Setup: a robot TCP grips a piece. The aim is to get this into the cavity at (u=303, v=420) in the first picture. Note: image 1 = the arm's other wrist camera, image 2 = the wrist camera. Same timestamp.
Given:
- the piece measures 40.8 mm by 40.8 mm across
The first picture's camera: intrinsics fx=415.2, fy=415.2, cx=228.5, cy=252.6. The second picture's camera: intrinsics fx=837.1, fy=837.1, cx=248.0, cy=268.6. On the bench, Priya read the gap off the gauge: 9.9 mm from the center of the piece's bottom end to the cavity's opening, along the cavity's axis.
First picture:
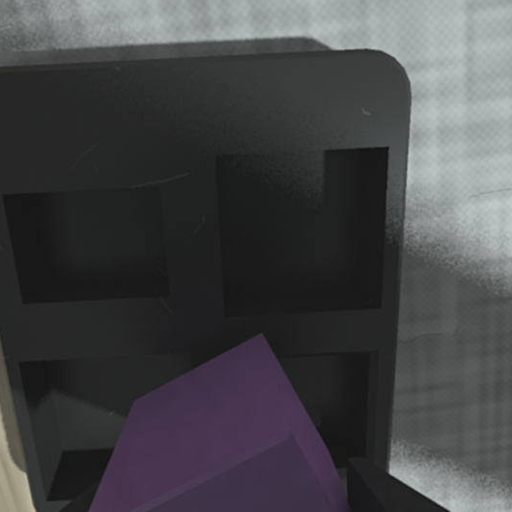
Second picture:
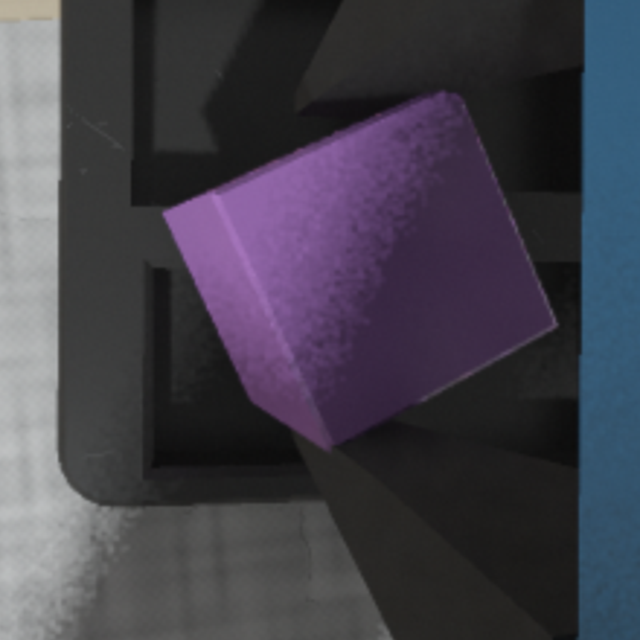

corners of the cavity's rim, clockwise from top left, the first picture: (233, 364), (372, 356), (367, 471), (239, 478)
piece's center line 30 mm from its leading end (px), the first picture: (236, 501)
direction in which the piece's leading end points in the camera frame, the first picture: [-0.02, -0.15, 0.99]
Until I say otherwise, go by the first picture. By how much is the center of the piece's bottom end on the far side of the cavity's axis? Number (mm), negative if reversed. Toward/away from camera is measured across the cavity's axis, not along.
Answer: -10.1
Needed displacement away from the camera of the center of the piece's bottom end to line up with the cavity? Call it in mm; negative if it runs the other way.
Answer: 10.1
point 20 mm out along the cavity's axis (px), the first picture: (317, 468)
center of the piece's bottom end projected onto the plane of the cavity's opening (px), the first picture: (231, 403)
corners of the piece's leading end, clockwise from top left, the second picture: (167, 215), (340, 134), (416, 307), (252, 394)
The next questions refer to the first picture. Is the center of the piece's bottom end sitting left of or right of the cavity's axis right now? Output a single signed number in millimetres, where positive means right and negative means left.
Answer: -21.2
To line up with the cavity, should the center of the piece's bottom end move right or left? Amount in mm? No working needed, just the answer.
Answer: right, 21.2 mm
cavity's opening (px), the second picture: (252, 368)
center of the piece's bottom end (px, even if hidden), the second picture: (296, 263)
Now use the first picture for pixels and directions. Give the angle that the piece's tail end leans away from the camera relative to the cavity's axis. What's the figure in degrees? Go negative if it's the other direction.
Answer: -6.1
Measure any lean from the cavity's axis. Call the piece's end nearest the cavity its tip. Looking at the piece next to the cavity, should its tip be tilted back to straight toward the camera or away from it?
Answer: Its tip should be tilted back toward the camera.
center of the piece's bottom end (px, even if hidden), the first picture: (232, 424)
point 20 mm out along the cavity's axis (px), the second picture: (267, 381)
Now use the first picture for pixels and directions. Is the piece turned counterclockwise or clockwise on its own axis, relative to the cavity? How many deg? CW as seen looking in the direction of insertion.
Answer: counterclockwise, 25.9°
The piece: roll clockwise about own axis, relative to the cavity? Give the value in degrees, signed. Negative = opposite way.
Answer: -25.9
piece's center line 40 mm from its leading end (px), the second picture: (373, 263)
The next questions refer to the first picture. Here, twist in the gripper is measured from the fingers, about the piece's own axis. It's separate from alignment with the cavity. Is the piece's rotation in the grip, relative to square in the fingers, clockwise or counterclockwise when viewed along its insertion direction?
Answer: Counterclockwise
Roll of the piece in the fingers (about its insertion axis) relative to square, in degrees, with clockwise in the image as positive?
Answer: -25.9°
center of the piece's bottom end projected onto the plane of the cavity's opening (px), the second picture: (288, 263)
